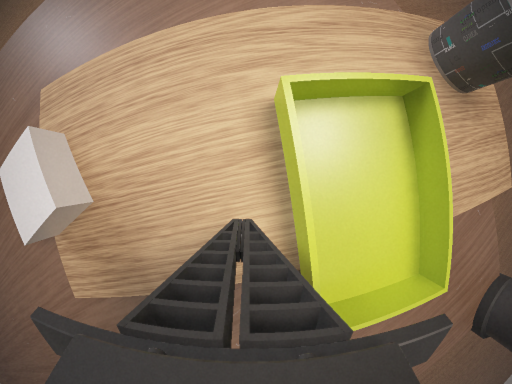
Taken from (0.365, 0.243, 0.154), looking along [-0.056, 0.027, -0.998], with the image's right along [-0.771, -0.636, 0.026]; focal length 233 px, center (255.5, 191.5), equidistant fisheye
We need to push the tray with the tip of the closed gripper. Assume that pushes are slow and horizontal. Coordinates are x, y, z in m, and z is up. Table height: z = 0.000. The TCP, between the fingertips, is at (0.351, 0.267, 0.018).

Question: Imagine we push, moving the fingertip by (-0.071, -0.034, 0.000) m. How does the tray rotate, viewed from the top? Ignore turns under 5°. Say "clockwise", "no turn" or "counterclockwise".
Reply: counterclockwise

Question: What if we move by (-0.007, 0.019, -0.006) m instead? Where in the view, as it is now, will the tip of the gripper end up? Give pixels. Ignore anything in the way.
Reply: (232, 251)

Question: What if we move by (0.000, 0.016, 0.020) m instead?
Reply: (221, 253)

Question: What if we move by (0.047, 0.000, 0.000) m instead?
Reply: (182, 174)

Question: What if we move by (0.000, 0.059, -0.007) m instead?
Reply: (188, 285)
